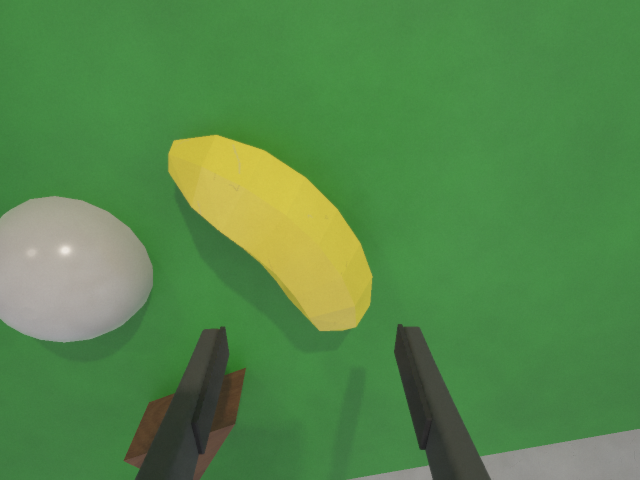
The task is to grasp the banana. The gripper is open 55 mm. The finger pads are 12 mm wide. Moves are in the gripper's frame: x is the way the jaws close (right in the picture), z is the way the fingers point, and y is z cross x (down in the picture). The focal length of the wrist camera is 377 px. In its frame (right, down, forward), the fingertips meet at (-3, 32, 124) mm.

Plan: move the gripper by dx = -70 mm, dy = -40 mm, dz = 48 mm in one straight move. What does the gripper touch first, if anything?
The banana
